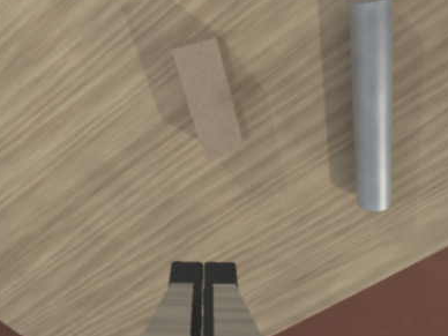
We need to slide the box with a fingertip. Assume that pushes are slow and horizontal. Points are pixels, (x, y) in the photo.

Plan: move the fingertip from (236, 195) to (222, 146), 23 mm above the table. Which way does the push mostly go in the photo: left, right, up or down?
up

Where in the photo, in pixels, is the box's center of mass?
(210, 96)

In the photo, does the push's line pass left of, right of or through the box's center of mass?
Through it

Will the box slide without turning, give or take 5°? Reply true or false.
true
